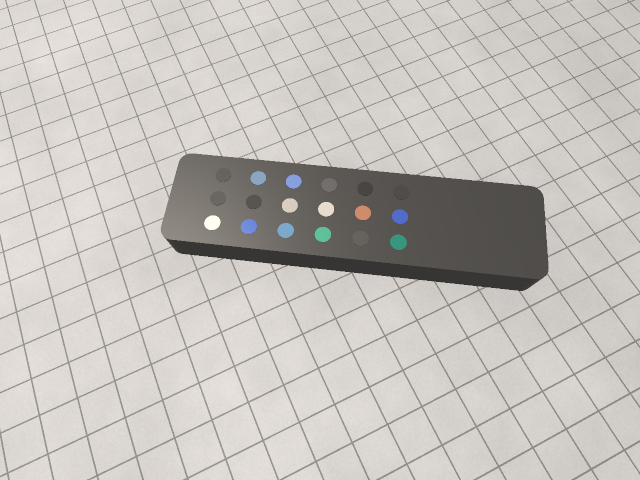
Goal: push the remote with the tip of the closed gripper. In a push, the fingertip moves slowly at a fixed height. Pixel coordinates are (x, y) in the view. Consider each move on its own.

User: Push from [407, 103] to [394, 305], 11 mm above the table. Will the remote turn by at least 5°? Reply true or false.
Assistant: true

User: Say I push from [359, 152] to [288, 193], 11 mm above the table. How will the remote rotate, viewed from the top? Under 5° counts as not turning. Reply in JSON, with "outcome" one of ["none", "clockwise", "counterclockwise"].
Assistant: {"outcome": "counterclockwise"}

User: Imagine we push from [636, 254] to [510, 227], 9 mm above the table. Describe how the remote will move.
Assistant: It slides along with almost no turn.

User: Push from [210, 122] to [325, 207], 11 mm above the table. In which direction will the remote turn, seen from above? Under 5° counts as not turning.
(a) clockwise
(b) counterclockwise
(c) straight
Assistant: b

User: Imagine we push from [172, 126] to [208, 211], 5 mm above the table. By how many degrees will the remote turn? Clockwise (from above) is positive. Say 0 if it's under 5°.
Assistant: -15

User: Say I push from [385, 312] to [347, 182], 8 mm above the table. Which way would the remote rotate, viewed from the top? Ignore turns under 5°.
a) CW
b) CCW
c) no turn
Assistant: b

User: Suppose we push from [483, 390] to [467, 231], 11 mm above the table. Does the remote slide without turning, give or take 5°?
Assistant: No.

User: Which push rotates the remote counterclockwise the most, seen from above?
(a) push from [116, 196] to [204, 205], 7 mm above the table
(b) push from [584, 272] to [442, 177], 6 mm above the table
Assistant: (b)

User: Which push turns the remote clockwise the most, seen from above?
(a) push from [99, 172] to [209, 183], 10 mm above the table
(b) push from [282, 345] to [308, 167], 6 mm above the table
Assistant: (b)
